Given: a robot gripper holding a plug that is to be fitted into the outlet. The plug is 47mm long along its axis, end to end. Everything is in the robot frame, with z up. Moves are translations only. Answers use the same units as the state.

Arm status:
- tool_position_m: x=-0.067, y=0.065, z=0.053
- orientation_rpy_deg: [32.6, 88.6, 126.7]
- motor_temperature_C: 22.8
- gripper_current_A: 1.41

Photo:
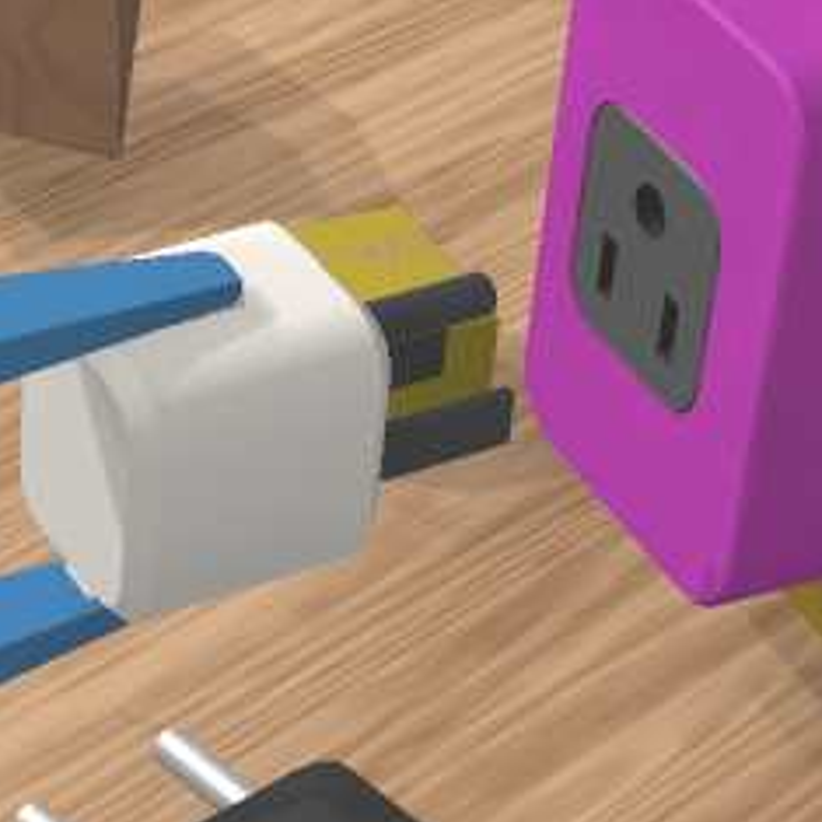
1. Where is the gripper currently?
x=-0.067, y=0.065, z=0.053

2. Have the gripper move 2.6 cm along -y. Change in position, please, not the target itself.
x=0.000, y=-0.026, z=0.000
